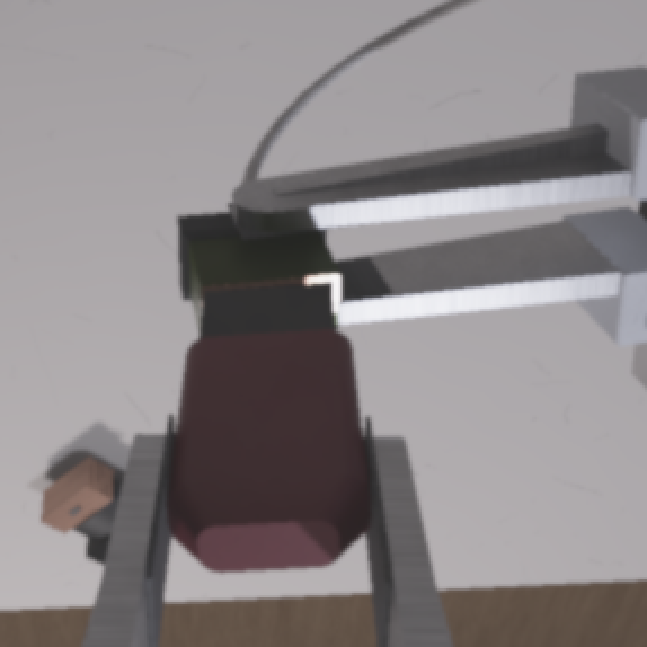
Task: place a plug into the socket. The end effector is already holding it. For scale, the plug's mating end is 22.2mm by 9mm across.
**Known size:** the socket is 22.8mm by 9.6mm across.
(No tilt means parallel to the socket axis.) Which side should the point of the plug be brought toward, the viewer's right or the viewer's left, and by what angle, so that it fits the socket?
The viewer's left, 10°

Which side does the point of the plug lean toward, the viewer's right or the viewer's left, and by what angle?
The viewer's right, 10°

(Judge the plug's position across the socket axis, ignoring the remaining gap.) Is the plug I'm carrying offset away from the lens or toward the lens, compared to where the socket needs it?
It's offset toward the lens.

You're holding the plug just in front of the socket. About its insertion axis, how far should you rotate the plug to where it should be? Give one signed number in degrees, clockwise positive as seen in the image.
+5°

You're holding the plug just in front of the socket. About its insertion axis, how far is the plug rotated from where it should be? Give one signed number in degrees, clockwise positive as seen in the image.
-5°

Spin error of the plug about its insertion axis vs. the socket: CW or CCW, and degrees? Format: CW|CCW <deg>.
CCW 5
